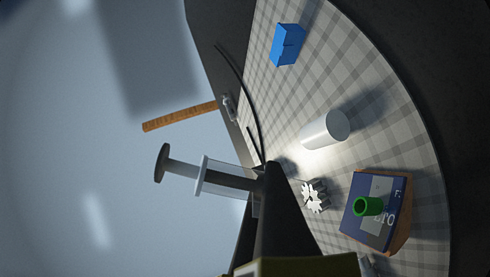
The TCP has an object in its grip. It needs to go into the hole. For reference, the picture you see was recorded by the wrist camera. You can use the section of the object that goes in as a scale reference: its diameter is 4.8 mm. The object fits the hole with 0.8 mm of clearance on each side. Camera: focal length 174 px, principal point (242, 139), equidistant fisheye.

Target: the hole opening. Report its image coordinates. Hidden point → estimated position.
(359, 206)

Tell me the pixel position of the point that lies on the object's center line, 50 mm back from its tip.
(225, 179)

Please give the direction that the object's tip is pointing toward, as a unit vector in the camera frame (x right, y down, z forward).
[0.93, 0.27, 0.23]

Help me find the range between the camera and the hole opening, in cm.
8.3 cm

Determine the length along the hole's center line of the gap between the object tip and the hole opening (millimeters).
6 mm

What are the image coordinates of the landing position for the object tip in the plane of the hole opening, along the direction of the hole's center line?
(332, 198)

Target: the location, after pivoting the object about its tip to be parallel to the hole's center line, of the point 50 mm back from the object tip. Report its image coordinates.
(224, 181)

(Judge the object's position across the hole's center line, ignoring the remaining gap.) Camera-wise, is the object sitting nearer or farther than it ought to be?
farther

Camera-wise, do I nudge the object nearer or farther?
nearer

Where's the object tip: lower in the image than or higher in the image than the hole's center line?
Higher

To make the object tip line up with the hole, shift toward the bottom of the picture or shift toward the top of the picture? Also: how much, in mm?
Down, 3 mm

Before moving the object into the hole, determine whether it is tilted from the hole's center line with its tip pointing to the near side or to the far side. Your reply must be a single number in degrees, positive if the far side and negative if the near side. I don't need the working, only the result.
3

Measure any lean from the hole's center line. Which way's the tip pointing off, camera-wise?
Away from the camera.

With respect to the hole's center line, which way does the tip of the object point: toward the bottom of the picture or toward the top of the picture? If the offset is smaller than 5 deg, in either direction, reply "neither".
neither
